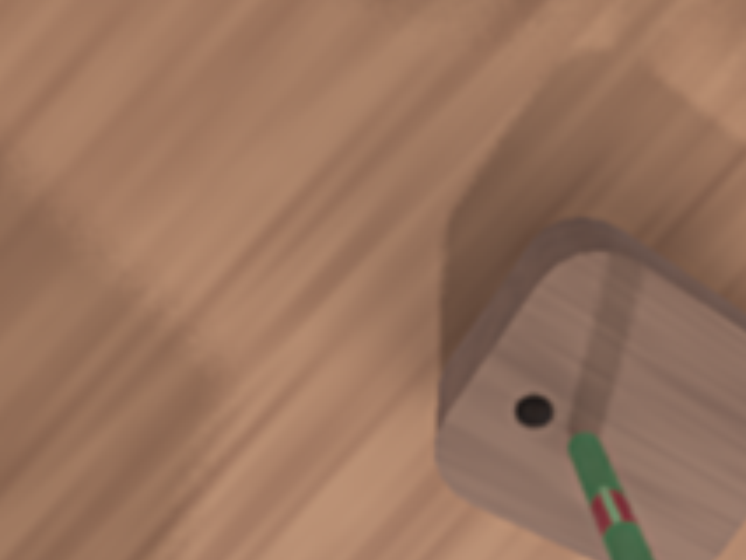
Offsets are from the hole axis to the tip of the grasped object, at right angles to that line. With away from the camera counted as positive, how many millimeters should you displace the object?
-6 mm

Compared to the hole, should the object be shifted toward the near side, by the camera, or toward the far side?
Toward the near side, 6 mm.

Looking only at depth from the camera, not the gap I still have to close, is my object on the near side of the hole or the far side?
It's on the far side.

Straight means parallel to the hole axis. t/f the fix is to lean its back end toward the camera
true

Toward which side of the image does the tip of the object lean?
Left

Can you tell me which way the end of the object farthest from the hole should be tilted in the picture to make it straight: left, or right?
Left

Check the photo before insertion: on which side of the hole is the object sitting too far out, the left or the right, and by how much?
The right, 6 mm

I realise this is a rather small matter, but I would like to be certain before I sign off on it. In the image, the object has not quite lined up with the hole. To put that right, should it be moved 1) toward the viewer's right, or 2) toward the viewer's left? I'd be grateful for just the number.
2

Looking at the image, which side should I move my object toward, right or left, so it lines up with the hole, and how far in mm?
Left, 6 mm
